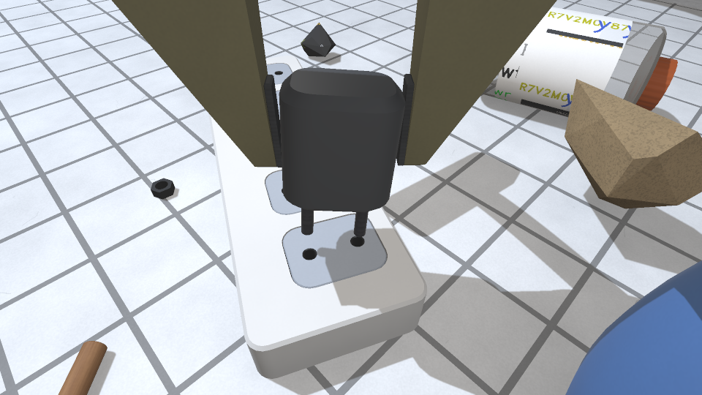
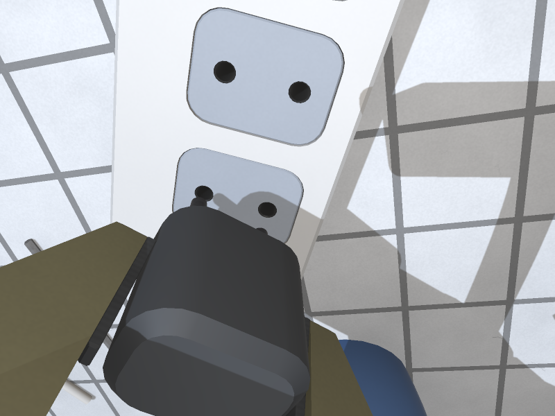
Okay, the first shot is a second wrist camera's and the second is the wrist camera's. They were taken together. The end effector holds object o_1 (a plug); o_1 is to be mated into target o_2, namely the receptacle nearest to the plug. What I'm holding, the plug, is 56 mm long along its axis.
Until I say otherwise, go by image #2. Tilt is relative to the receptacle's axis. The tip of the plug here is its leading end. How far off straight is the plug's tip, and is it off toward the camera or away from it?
6°, away from the camera
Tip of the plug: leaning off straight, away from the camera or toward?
Away
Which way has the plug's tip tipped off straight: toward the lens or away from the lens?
Away from the lens, by 6°.
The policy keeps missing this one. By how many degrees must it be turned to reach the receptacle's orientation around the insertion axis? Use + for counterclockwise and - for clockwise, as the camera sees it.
18°
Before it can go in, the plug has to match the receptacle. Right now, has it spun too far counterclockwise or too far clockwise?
clockwise
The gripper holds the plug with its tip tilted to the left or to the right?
The tip is tilted to the left.
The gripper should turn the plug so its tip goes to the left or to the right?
So the tip goes to the right.
